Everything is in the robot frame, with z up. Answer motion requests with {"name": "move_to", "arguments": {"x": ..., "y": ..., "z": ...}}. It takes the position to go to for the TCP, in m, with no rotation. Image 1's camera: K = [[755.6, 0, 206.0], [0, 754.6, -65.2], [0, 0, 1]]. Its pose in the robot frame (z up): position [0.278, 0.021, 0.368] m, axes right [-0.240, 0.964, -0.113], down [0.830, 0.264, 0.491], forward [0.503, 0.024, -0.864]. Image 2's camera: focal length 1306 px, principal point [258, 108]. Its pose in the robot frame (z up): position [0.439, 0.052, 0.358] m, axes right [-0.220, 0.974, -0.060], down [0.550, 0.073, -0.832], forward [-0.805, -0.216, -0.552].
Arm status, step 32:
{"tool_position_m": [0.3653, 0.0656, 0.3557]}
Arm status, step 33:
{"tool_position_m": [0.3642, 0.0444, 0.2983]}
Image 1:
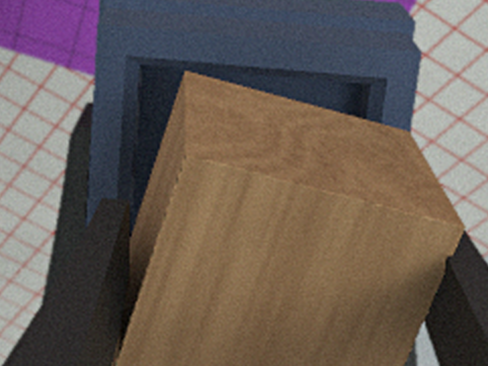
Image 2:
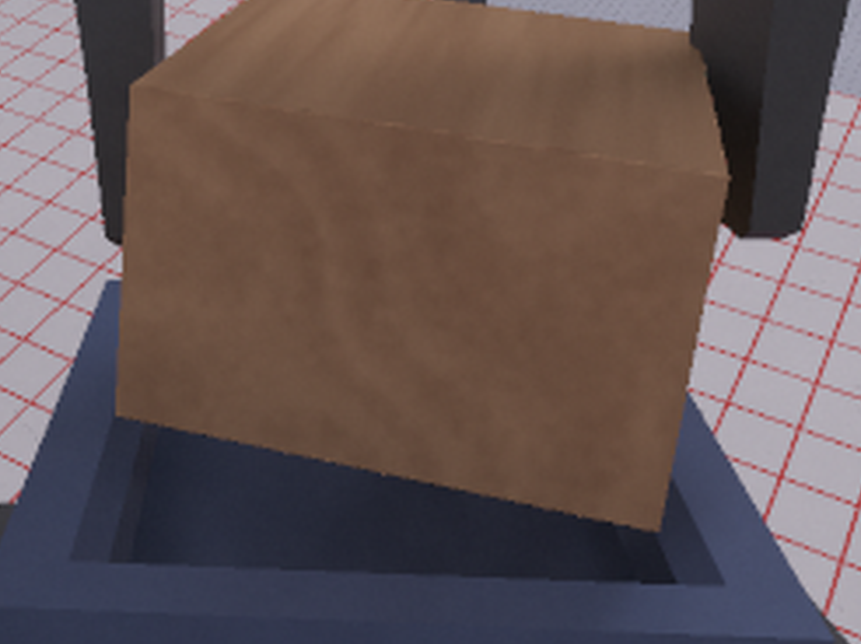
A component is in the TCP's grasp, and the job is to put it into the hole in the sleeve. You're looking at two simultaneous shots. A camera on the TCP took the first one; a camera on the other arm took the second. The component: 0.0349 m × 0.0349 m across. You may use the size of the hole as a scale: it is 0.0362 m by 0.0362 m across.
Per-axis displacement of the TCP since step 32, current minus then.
[-0.0011, -0.0212, -0.0574]
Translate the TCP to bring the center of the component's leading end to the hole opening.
{"name": "move_to", "arguments": {"x": 0.3670, "y": 0.0420, "z": 0.2937}}
